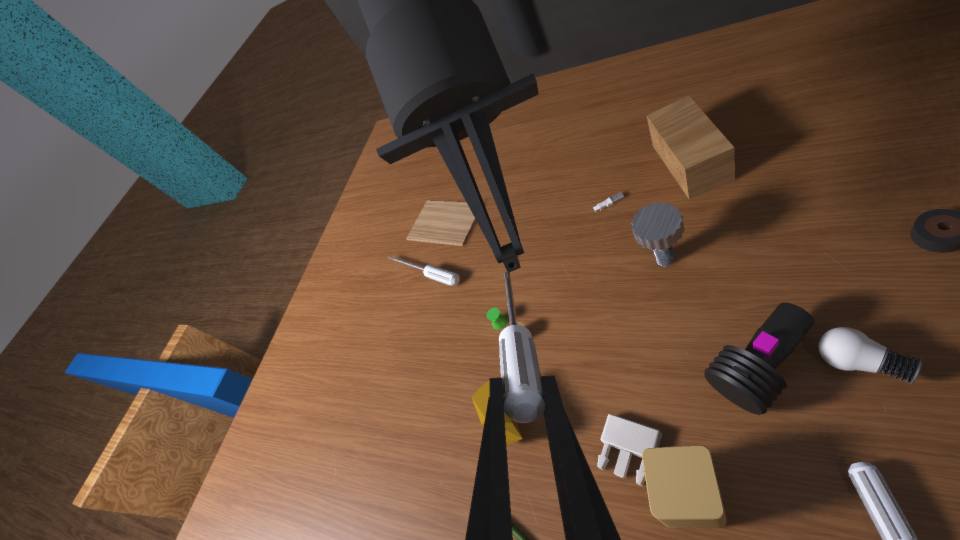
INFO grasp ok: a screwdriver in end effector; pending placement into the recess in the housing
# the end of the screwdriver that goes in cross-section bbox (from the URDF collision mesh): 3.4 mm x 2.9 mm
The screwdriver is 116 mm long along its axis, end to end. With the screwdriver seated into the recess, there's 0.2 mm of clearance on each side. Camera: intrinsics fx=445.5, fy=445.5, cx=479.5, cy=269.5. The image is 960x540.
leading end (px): (507, 273)
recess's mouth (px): (511, 265)
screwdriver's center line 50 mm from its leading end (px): (512, 315)
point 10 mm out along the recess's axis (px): (513, 273)
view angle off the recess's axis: 28°
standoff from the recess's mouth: 10.9 mm
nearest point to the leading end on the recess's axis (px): (513, 274)
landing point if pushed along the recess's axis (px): (505, 264)

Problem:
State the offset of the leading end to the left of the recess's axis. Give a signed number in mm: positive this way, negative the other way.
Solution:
+3.7

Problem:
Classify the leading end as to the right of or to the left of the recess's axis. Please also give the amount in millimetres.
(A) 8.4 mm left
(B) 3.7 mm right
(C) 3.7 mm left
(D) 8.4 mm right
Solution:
C

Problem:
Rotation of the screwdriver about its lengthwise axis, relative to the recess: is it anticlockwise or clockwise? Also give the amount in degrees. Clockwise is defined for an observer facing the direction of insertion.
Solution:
Unclear from this view: somewhere between 5° clockwise and 41° anticlockwise. A closer look or another angle would help.

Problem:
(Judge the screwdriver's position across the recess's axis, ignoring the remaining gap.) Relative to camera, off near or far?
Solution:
Near

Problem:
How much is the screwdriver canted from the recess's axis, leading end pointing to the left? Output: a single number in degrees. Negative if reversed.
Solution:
-1

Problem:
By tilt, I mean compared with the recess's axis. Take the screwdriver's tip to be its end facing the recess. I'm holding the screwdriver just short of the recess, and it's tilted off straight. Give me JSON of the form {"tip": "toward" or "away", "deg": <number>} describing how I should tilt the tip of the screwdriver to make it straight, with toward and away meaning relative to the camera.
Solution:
{"tip": "toward", "deg": 6}
